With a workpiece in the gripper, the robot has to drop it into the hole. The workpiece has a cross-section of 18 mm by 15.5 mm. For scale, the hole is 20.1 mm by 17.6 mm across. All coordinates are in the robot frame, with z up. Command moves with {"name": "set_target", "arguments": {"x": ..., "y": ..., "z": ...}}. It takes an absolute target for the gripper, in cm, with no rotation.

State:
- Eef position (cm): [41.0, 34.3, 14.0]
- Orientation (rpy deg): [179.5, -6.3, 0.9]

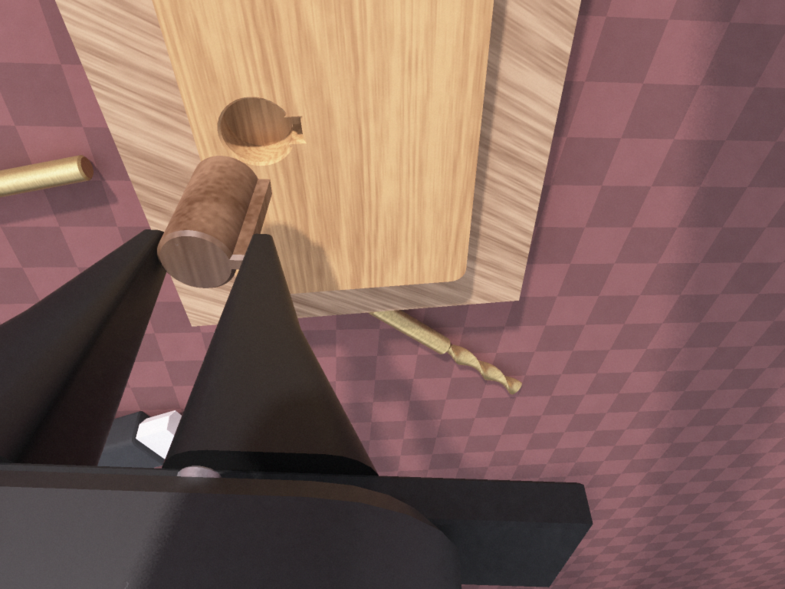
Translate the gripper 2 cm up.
{"name": "set_target", "arguments": {"x": 41.0, "y": 34.3, "z": 16.0}}
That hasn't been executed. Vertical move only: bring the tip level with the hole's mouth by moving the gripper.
{"name": "set_target", "arguments": {"x": 41.0, "y": 34.3, "z": 12.4}}
